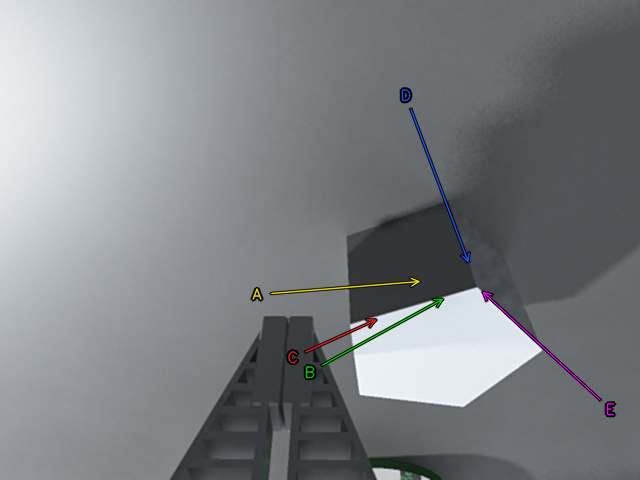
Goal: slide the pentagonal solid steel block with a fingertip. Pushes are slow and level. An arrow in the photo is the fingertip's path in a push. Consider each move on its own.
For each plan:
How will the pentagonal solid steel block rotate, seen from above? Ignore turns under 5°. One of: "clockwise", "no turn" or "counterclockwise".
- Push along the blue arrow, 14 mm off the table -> clockwise
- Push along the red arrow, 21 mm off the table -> clockwise
